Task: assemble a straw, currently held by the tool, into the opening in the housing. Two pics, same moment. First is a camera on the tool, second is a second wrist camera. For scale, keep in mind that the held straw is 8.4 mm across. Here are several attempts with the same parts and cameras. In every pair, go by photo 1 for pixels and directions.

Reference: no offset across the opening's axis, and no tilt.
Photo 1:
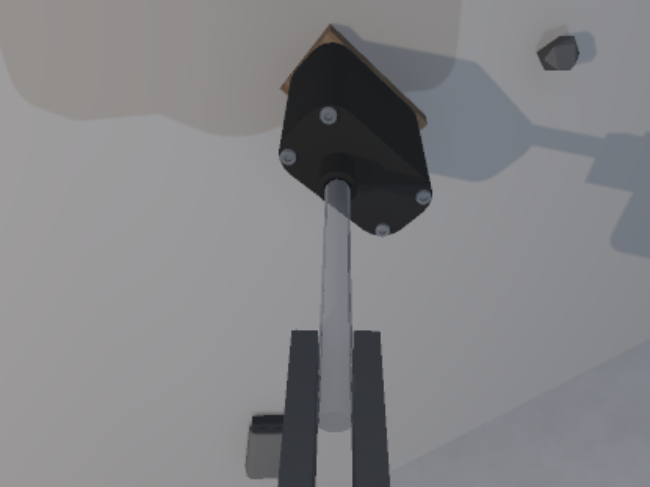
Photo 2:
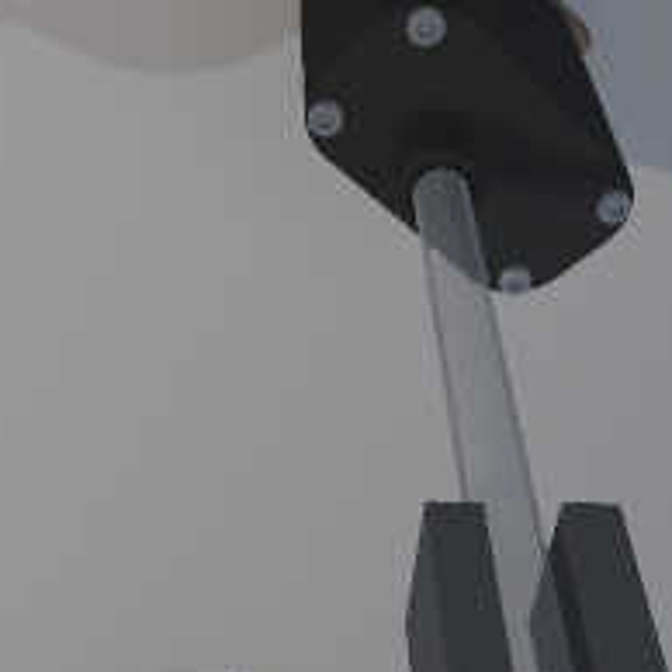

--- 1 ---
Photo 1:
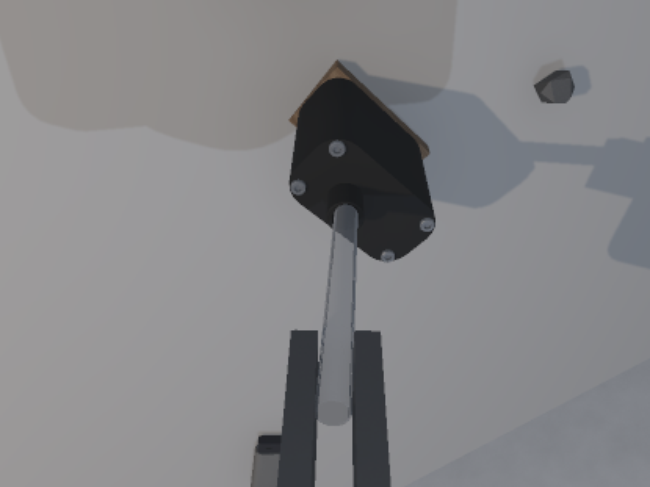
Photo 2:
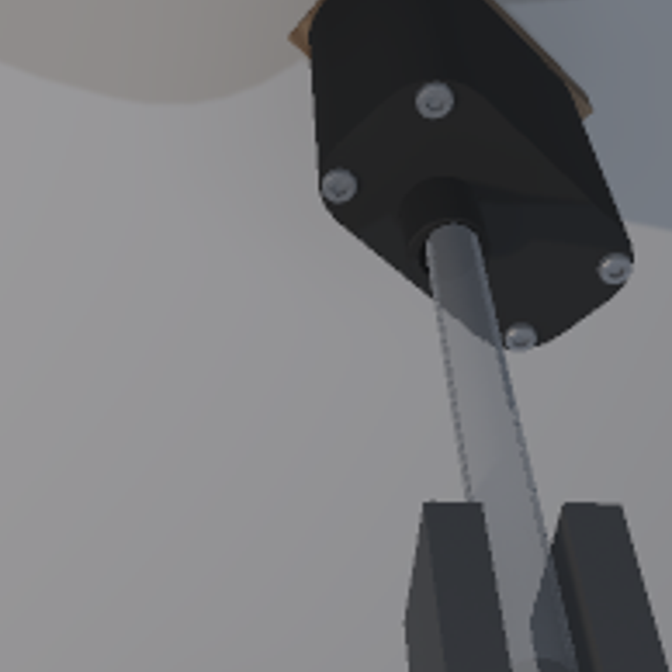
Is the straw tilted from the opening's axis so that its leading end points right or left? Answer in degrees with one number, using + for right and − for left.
2
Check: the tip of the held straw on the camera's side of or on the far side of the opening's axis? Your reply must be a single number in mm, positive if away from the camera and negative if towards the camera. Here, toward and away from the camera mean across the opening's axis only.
-2.3
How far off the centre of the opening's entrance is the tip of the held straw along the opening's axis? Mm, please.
1.2 mm
